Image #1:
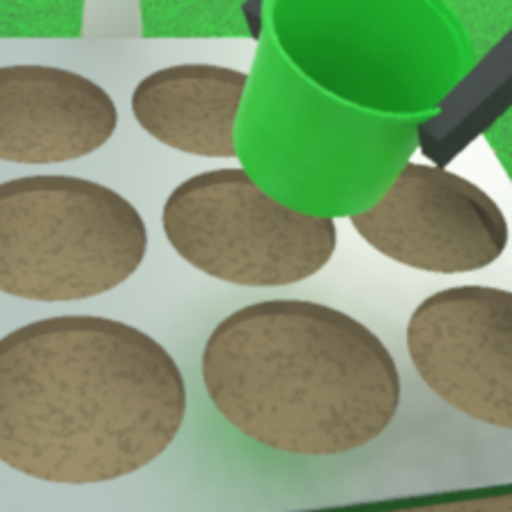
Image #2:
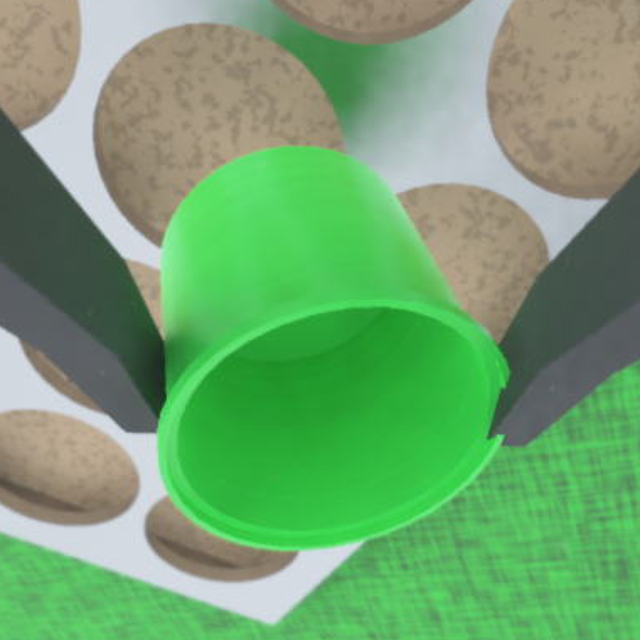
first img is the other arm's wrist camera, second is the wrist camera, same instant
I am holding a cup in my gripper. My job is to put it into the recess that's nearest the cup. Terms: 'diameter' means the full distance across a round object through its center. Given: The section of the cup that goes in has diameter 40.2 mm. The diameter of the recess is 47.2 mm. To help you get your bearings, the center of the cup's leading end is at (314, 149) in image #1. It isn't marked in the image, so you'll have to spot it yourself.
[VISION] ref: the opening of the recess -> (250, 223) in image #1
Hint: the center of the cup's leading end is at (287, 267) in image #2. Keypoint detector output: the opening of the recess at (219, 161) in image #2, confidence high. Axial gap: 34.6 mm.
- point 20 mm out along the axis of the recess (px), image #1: (261, 165)
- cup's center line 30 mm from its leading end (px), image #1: (357, 60)
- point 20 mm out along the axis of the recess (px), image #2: (206, 216)
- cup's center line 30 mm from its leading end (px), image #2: (326, 398)
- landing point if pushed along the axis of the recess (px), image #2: (297, 162)
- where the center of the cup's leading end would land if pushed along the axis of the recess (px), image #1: (289, 254)
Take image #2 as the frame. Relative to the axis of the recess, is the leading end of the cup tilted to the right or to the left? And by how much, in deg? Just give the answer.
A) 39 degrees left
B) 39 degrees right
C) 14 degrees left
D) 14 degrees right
C
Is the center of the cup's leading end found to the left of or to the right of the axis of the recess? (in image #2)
right
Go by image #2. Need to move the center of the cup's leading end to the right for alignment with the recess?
no
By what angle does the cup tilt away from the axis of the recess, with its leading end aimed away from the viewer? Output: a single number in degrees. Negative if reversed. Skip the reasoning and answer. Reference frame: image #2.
0
